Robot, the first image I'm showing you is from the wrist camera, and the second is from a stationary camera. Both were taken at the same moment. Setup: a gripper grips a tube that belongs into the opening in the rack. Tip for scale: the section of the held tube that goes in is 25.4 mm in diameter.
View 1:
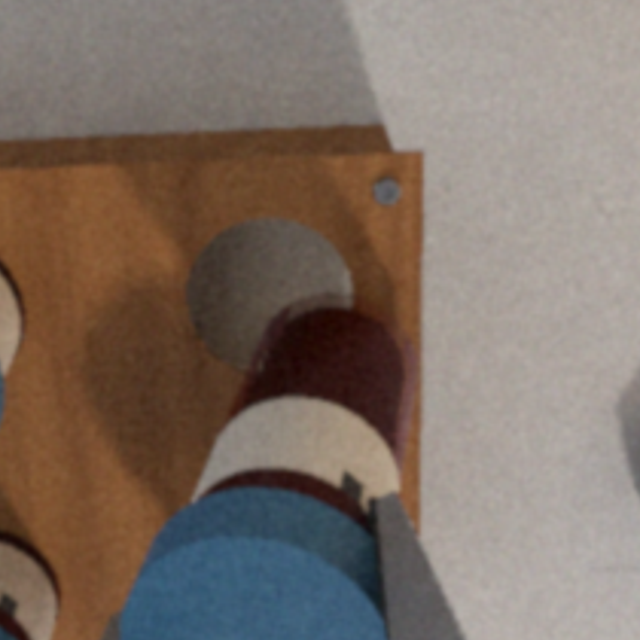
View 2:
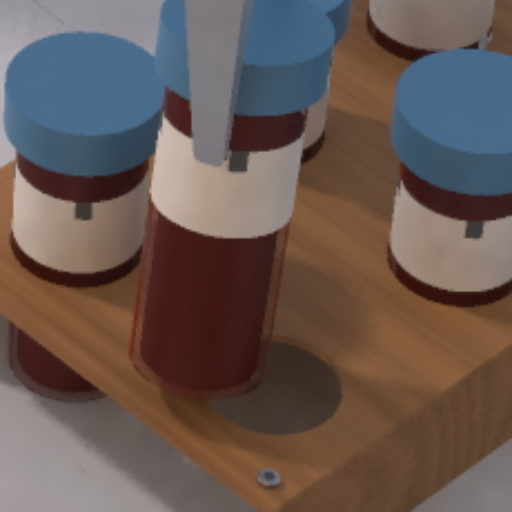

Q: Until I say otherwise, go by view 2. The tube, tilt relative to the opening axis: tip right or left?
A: left
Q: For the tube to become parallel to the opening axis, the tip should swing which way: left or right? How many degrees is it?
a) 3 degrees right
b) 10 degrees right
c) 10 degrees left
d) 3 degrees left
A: a
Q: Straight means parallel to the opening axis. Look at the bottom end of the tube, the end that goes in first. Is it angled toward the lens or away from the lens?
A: toward
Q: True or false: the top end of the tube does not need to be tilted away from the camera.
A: True
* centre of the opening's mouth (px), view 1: [269, 299]
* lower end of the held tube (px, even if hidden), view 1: [336, 365]
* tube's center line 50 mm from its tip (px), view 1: [285, 543]
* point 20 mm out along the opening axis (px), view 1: [268, 345]
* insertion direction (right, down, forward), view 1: [0.01, -0.43, 0.90]
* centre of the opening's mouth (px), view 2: [271, 383]
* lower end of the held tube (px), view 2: [197, 364]
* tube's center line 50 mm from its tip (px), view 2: [231, 129]
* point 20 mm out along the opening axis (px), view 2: [280, 304]
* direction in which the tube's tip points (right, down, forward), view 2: [-0.07, 0.90, 0.44]
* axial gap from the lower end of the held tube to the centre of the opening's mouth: 4.4 mm
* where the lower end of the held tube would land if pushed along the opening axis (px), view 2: [195, 381]
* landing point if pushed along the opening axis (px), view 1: [335, 355]
